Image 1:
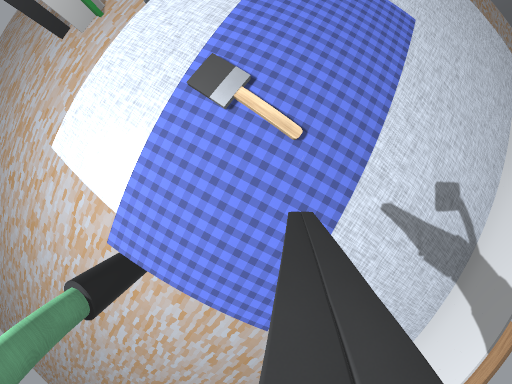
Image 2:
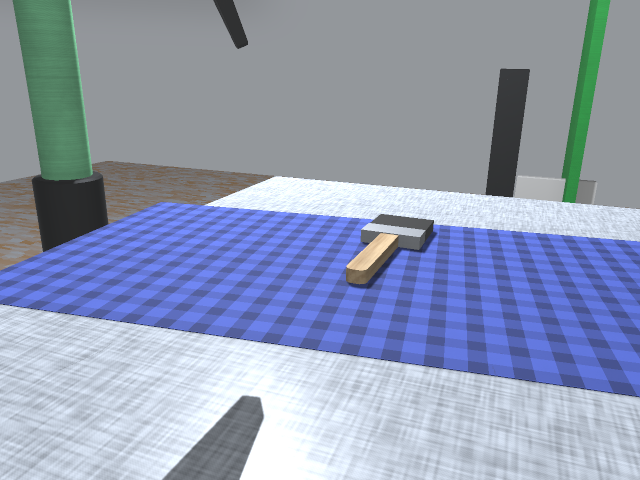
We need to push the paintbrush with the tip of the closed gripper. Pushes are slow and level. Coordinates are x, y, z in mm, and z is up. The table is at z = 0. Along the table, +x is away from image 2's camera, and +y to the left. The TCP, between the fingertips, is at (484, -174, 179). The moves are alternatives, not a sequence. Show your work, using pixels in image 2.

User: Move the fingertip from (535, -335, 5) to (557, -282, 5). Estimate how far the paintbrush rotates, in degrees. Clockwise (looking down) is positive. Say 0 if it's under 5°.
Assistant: Center of mass: (390, 238)
Path: (430, 253) to (370, 244)
Looking along the push, its line passes 22 mm left of the center of mass.
Pushing on the left turns it clockwise.
Answer: 24

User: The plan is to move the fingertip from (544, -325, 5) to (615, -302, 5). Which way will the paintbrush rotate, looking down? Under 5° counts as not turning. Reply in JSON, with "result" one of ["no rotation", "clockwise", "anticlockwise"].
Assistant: Center of mass: (390, 238)
Path: (418, 249) to (384, 227)
Looking along the push, its line passes 12 mm right of the center of mass.
Pushing on the right turns it counterclockwise.
Answer: {"result": "anticlockwise"}

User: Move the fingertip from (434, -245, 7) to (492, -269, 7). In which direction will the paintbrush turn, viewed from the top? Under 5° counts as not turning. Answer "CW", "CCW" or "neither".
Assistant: Center of mass: (390, 238)
Path: (336, 293) to (363, 265)
The line of the push goes through the center of mass.
That leaves almost no lever to turn it.
Answer: neither

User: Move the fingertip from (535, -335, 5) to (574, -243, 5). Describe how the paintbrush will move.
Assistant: Center of mass: (390, 238)
Path: (430, 252) to (330, 238)
Looking along the push, its line passes 22 mm left of the center of mass.
Pushing on the left turns it clockwise.
Answer: It slides, and turns clockwise by about 50° (seen from above).

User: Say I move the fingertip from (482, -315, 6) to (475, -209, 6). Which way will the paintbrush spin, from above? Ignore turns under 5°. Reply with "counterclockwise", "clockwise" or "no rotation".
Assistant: Center of mass: (390, 238)
Path: (420, 272) to (291, 273)
Looking along the push, its line passes 91 mm left of the center of mass.
Pushing on the left turns it clockwise.
Answer: clockwise

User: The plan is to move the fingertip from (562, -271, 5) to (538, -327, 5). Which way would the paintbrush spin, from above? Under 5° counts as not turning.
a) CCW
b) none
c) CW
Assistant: Center of mass: (390, 238)
Path: (359, 242) to (421, 251)
Looking along the push, its line passes 22 mm right of the center of mass.
Pushing on the right turns it counterclockwise.
Answer: a
